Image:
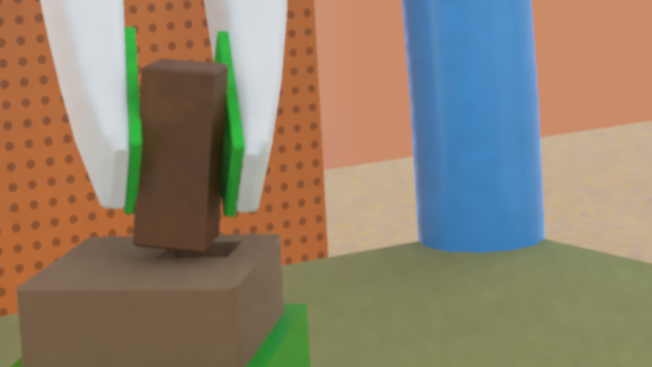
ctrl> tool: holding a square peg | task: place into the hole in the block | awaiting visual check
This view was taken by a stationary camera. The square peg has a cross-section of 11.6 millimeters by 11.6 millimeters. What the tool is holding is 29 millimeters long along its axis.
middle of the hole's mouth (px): [199, 249]
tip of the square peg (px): [176, 242]
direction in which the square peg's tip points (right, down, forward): [-0.05, 0.99, 0.16]
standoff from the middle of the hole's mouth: 3 mm
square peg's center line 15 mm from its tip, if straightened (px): [170, 150]
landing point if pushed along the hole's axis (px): [177, 257]

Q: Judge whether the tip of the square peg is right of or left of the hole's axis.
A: left

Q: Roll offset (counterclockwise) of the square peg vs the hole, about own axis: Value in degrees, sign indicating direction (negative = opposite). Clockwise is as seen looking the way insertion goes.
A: +1

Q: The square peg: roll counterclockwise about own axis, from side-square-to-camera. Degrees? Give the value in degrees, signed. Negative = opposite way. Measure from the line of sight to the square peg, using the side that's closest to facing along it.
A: -12

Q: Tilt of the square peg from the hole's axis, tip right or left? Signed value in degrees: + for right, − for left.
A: -7

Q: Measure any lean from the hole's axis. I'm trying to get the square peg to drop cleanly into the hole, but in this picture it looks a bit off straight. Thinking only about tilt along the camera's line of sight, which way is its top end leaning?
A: Toward the camera

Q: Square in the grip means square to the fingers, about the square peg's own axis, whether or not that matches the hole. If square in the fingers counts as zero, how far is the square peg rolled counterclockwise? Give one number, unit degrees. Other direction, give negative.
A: -18

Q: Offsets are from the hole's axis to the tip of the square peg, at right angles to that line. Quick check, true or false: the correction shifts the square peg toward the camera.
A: False
